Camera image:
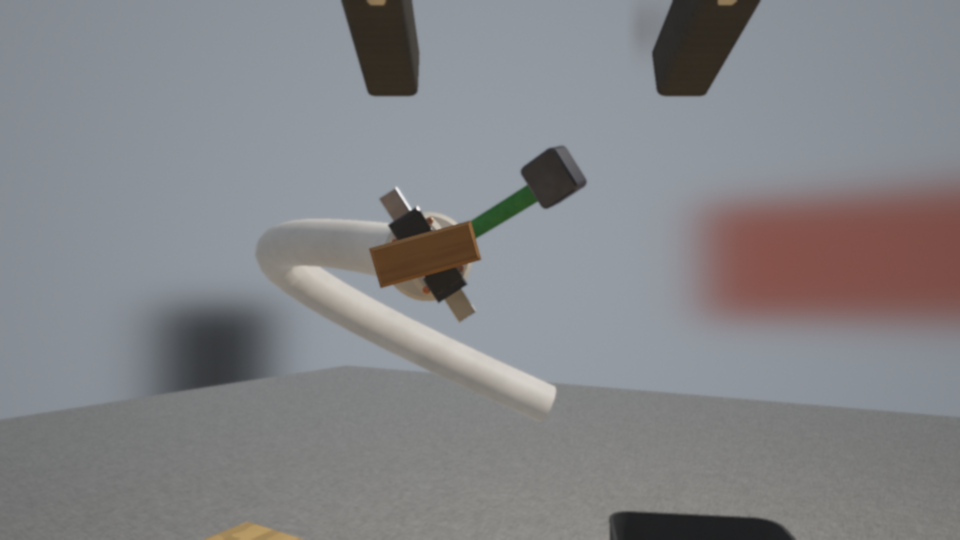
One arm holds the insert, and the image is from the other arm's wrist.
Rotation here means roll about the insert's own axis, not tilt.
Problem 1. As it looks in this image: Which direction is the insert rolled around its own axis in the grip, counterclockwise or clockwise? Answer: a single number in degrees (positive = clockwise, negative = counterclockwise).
17
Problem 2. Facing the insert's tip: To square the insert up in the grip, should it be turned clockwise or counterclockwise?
Counterclockwise
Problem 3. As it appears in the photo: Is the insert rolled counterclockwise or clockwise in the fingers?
Clockwise
